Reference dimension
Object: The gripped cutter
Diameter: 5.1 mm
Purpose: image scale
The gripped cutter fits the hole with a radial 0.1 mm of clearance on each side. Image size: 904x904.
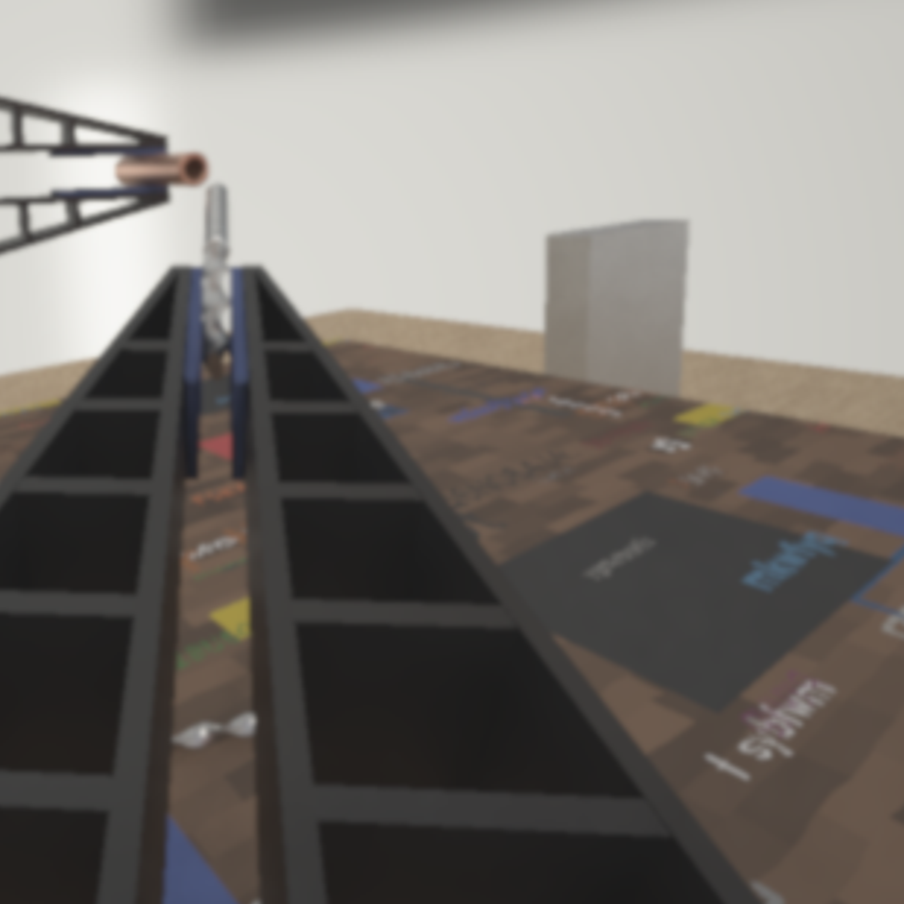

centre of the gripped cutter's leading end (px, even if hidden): (217, 193)
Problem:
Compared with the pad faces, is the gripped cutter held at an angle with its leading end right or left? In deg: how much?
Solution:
0.0°
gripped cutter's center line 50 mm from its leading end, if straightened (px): (352, 198)
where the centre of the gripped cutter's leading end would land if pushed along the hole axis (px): (195, 192)
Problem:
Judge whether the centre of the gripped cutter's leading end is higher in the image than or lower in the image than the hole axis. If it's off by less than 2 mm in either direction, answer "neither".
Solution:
lower
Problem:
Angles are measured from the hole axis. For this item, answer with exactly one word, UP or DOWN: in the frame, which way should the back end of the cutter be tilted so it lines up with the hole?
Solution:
UP
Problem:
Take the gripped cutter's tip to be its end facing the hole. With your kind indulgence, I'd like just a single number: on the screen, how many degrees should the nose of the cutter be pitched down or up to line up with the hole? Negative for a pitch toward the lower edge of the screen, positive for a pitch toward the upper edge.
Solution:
-19.0°
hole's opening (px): (194, 169)
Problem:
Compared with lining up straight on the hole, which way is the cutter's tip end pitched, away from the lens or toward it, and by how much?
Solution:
Away from the lens, 25.9°
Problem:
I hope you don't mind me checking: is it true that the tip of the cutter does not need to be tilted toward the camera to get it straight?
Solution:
No
